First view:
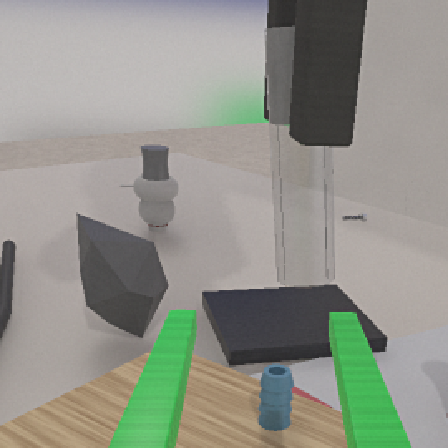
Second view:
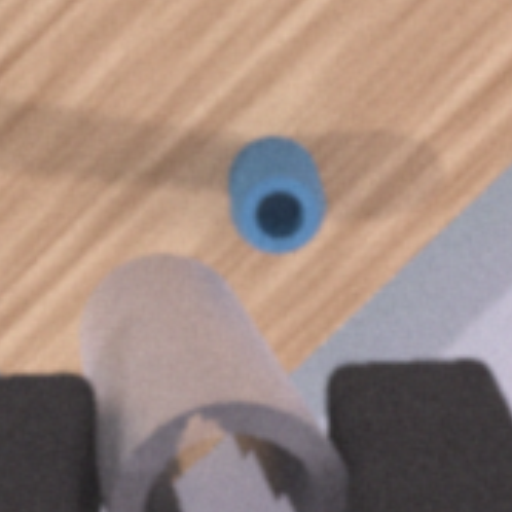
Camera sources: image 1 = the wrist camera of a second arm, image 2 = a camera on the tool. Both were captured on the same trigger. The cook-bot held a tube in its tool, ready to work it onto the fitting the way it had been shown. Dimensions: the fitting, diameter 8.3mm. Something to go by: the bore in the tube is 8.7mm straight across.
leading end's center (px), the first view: (306, 279)
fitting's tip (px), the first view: (277, 370)
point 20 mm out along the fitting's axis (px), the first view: (282, 291)
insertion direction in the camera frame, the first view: [-0.07, 0.89, 0.46]
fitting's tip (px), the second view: (279, 215)
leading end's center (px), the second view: (163, 335)
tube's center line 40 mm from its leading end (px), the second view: (221, 490)
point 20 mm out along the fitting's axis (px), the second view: (290, 274)
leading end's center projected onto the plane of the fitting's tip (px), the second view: (168, 247)
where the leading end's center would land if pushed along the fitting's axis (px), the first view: (297, 390)
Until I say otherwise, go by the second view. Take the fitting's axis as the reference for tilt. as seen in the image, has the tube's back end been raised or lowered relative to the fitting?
it's been raised.
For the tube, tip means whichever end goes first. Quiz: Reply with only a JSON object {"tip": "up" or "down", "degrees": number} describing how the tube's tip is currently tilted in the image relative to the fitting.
{"tip": "down", "degrees": 5}
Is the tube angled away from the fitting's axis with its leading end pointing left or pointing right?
left
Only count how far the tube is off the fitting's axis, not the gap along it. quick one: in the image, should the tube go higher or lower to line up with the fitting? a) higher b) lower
a
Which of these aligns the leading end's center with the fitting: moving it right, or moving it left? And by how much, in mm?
right, 9 mm
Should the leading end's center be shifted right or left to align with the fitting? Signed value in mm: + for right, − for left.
9
